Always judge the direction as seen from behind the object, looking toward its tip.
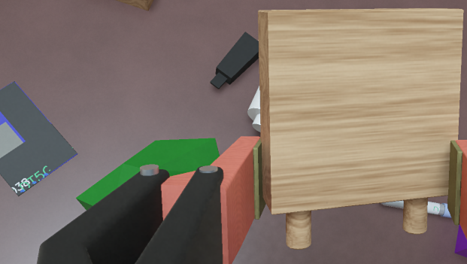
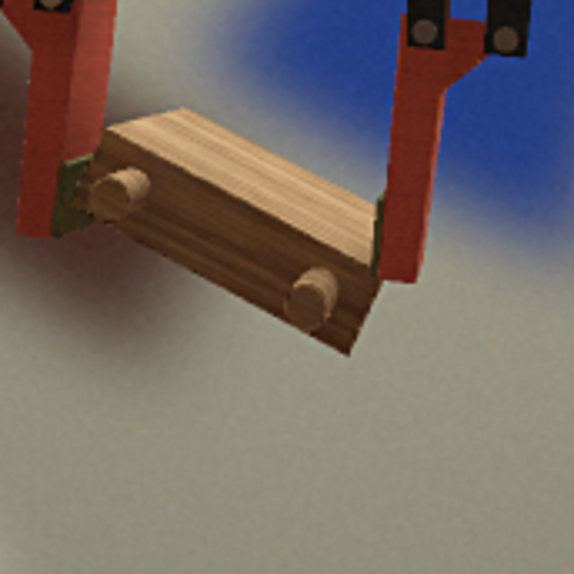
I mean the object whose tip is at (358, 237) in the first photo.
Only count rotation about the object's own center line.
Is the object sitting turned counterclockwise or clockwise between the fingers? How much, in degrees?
20.1° counterclockwise

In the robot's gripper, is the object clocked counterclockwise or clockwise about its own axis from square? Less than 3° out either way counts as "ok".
counterclockwise
